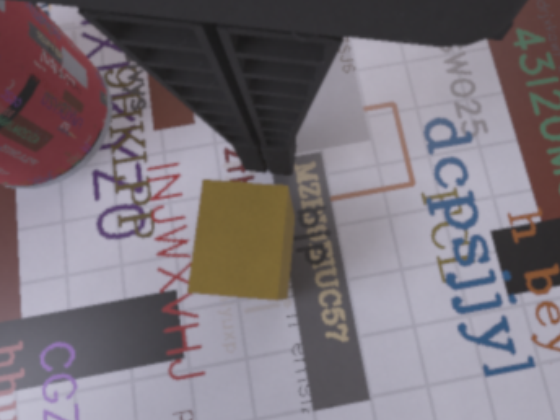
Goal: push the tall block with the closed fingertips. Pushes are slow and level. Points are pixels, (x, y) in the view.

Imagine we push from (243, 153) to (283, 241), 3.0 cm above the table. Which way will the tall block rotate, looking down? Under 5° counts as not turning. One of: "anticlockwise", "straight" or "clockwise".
clockwise
